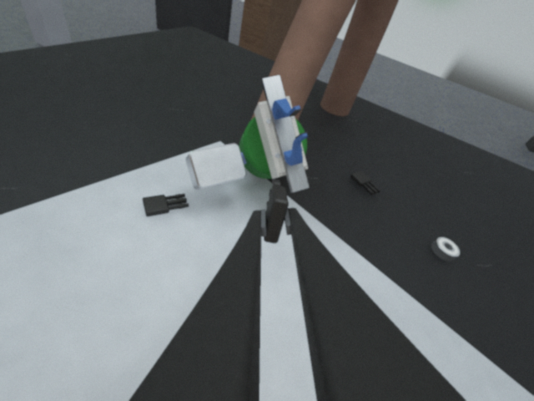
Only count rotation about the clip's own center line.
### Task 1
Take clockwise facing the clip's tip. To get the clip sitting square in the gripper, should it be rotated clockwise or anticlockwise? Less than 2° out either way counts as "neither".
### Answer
Clockwise

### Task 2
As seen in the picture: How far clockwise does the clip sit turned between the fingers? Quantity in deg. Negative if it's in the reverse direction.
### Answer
+18

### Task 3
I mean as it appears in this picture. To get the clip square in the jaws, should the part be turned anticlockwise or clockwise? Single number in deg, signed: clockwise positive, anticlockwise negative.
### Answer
-18

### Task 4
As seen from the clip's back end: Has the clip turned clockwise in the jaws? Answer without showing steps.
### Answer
Yes

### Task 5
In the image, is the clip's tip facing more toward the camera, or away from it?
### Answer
Away
